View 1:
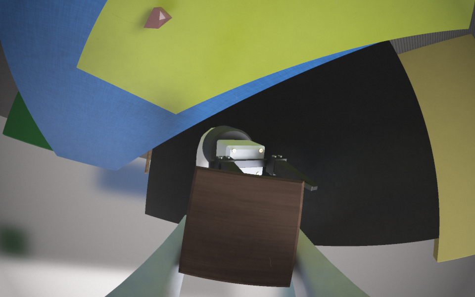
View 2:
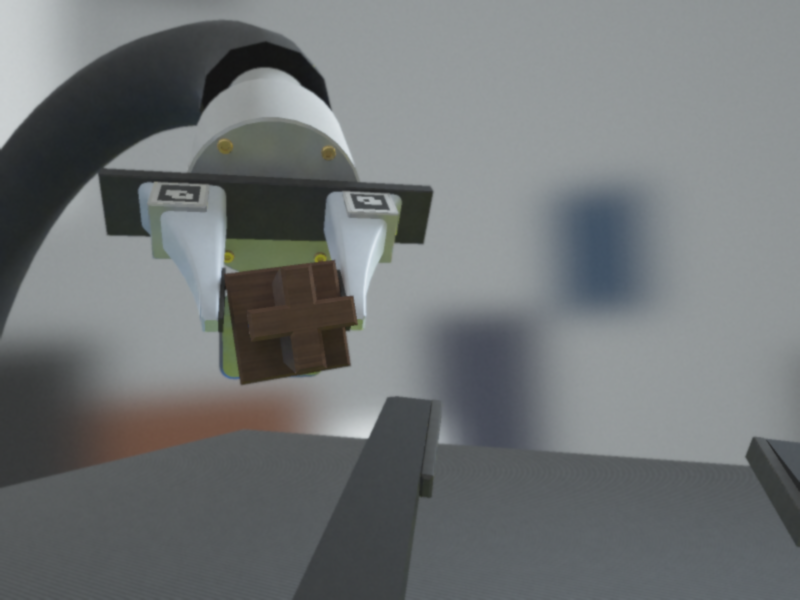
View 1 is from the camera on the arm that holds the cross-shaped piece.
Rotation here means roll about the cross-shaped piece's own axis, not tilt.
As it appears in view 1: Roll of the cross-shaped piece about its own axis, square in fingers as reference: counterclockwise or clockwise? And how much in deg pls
Clockwise, 8°
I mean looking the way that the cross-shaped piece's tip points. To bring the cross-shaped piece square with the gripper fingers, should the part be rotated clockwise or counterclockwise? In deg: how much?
Counterclockwise, 8°
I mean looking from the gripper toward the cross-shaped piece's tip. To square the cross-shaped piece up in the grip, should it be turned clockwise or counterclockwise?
Counterclockwise
